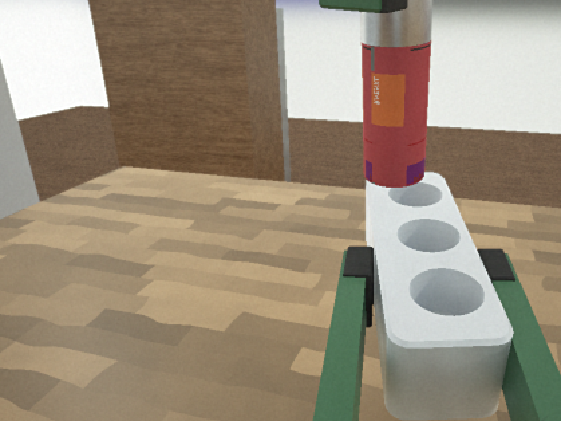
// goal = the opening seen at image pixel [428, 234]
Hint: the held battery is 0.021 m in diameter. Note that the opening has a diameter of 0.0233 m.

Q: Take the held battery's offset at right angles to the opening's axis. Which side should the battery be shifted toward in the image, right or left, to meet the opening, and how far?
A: Right, 13.4 mm
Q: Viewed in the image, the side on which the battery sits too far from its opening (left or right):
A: Left
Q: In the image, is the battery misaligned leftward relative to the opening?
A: Yes
